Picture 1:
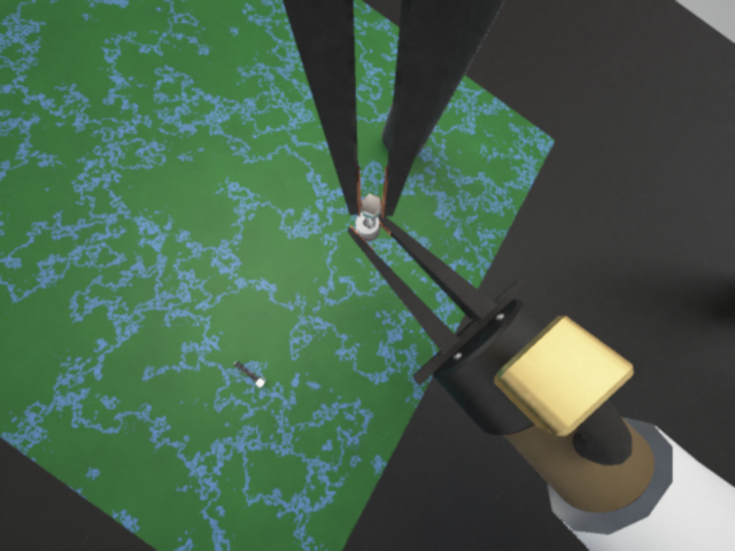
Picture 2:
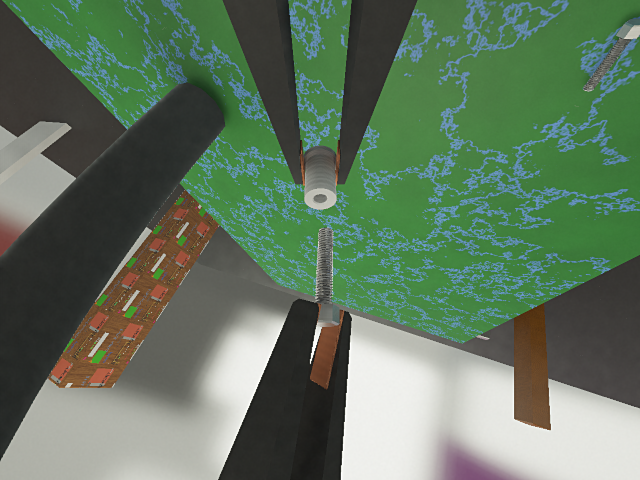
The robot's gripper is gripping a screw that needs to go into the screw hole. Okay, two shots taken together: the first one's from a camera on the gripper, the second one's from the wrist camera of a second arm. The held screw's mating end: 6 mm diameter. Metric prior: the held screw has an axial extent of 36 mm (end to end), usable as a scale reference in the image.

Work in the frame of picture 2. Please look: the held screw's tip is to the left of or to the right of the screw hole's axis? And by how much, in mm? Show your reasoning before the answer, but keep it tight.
Tip at (326, 231), screw hole at (320, 199)
Gap along the axis ≈ 20.7 mm
Pushed straight in, it lands at (325, 191)
Its miss has a component of 4.7 px to the right
Scale that way ≈ 2.22 px/mm
Offset = 4.7 / 2.22 = 2.1 mm
Answer: 2.1 mm right
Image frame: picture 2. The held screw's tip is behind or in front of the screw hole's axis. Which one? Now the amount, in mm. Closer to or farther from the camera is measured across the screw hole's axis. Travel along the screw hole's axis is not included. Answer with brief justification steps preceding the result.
Tip at (326, 231), screw hole at (320, 199)
Gap along the axis ≈ 20.7 mm
Pushed straight in, it lands at (325, 191)
Its miss has a component of 8.1 px toward the viewer
Scale that way ≈ 1.47 px/mm
Offset = 8.1 / 1.47 = 5.5 mm
Answer: 5.5 mm in front
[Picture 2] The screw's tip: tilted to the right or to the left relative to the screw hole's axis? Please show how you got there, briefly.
Tip at (326, 231)
30 mm back along its center line: (323, 307)
If it were straight, that would be at (327, 307)
The difference has a component of 4.4 px to the left
At about 2.99 px/mm, that's 4.4 / 2.99 = 1.5 mm
Its back end leans asin(1.5 / 30) = 3° that way, so its tip points to the right
Answer: right
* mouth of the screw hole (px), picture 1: (367, 222)
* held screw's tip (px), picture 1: (370, 224)
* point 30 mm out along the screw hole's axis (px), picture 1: (366, 211)
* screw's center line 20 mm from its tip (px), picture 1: (371, 214)
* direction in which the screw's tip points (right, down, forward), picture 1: [0.00, 0.06, 1.00]
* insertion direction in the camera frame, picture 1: [0.02, 0.01, 1.00]
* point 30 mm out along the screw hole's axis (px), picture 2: (321, 258)
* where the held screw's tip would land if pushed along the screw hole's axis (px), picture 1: (370, 230)
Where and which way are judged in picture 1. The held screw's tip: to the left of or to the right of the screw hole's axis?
right
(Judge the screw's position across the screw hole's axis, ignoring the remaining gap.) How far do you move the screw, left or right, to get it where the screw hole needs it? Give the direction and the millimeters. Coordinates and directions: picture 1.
2.3 mm left
